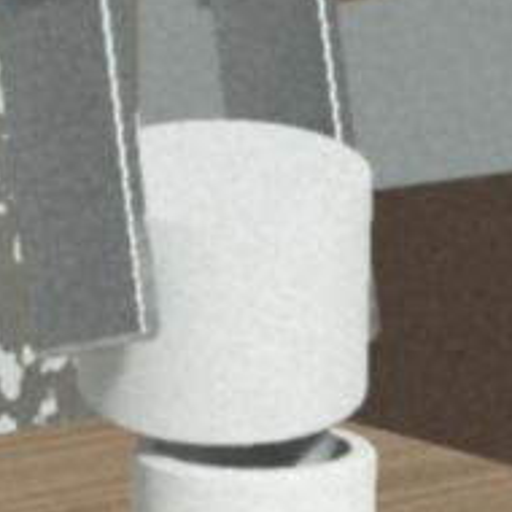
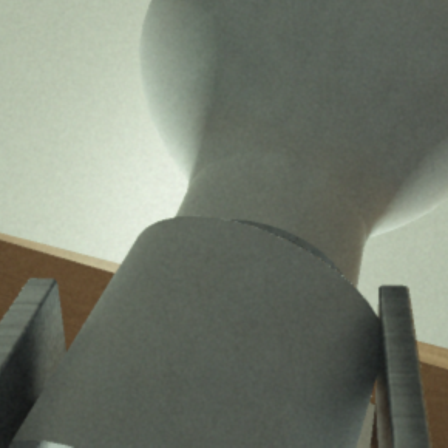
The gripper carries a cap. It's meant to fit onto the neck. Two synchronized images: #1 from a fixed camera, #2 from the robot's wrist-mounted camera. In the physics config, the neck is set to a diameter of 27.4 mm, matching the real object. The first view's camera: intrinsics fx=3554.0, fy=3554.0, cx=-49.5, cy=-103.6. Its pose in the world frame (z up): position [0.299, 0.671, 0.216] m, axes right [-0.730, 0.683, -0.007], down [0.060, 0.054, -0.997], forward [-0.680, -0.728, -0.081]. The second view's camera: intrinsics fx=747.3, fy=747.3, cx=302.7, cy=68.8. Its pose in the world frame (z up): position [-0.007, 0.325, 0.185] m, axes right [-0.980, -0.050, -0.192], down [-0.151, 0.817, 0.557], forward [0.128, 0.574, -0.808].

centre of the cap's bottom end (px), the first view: [220, 383]
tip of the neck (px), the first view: [252, 445]
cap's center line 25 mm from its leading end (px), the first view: [222, 177]
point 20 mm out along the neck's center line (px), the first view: [252, 269]
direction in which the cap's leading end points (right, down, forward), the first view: [0.01, 0.96, 0.28]
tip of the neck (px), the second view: [251, 296]
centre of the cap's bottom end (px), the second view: [255, 302]
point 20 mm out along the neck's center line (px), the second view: [206, 440]
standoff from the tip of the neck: 5.8 mm
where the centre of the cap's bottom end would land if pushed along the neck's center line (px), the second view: [266, 266]
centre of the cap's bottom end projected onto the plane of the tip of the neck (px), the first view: [220, 433]
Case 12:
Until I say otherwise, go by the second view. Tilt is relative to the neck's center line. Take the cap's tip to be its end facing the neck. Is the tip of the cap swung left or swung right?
It's swung right.
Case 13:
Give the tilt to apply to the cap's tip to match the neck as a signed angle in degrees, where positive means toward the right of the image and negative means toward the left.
-7°
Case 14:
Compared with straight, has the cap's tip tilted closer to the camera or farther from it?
Closer to the camera.
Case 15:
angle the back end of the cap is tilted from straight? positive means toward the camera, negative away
-10°
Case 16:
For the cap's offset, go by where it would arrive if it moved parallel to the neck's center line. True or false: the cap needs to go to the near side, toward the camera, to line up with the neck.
False
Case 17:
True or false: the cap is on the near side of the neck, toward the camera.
True
